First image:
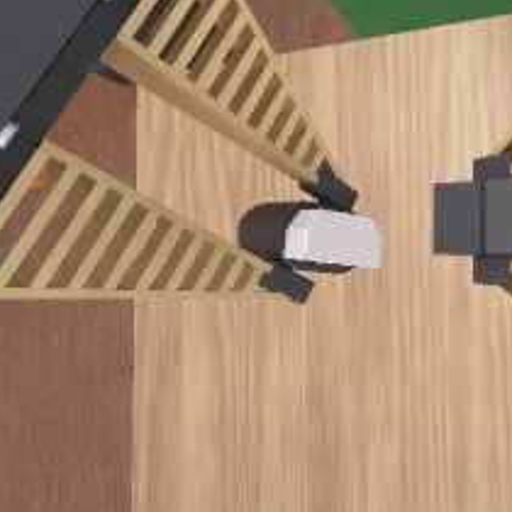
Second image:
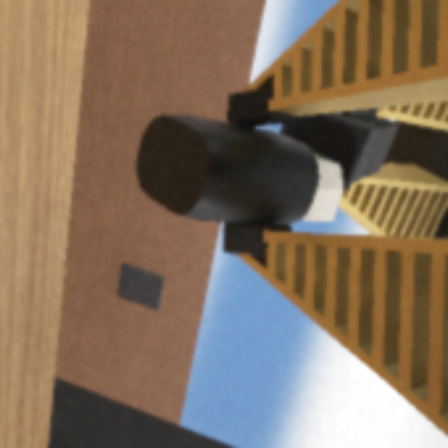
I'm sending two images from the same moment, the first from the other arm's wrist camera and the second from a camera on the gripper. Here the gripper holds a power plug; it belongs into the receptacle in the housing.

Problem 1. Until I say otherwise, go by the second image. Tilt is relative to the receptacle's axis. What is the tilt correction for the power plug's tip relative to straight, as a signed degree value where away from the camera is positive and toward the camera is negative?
+15°
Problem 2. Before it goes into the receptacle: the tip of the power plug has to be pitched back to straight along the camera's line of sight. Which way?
Away from the lens
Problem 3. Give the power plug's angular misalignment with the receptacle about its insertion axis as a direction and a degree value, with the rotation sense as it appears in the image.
anticlockwise 5 deg
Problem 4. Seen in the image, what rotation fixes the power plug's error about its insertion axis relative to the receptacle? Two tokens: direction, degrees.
clockwise 5
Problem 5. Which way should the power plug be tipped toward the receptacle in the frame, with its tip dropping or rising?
rising
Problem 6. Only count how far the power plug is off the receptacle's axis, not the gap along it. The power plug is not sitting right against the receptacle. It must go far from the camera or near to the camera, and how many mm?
Far from the camera, by 5 mm.
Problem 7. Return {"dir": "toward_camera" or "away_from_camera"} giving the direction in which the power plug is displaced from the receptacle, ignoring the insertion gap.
{"dir": "toward_camera"}
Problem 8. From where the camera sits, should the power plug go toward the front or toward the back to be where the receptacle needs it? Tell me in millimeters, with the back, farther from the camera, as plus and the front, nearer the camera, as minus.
+5 mm
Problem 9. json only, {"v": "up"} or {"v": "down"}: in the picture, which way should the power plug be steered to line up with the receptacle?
{"v": "up"}
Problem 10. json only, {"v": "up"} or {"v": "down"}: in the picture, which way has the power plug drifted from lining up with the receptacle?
{"v": "down"}
